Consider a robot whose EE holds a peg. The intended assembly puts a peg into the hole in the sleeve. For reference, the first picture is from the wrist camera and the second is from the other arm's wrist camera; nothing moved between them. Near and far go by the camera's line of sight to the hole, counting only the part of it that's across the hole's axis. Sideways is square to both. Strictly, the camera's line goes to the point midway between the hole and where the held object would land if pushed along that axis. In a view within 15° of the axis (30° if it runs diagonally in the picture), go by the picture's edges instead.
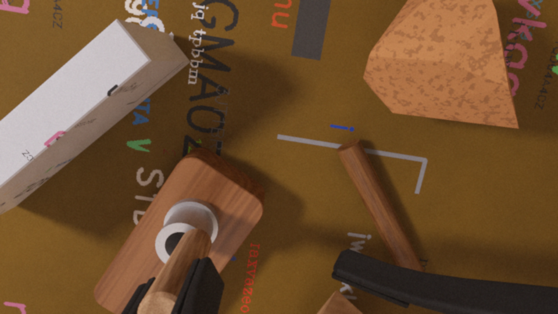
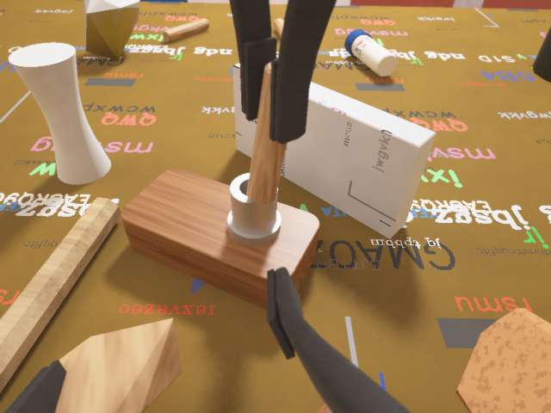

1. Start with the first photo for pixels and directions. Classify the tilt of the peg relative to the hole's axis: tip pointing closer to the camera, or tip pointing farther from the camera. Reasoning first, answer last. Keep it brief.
If it were straight, the peg would be seen about 28° from end-on
It's seen about 21° from end-on
Its back end leans 28 - 21 = 7° closer to the camera, so its tip points farther from the camera
Answer: Farther
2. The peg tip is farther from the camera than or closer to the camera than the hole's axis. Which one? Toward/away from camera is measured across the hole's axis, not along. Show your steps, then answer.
The first photo: tip at (196, 242), hole at (180, 246)
The second photo: tip at (261, 195), hole at (254, 187)
Let g be the gap along the axis, d the offset away from the first photo's camera, and s the offset to the right in the first photo
s ≈ 5.1 mm
In the first photo it looks -3.9 mm out along the axis: 0.5 g + 0.87 d - 0.03 s = -3.9
In the second photo it looks -3.5 mm out along the axis: 0.77 g + 0.22 d - 0.6 s = -3.5
Solving: g = 0.8 mm, d = -4.8 mm
Answer: Closer
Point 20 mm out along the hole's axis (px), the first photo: (166, 272)
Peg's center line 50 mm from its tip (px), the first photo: (165, 305)
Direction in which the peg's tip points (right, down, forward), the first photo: [-0.05, -0.11, 0.99]
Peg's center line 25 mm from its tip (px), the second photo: (270, 146)
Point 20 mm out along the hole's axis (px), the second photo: (253, 148)
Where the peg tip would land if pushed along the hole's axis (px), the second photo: (261, 197)
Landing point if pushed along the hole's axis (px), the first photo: (197, 241)
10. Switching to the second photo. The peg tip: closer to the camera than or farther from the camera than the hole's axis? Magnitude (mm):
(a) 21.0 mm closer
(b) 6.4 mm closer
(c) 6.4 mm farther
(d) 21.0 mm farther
b
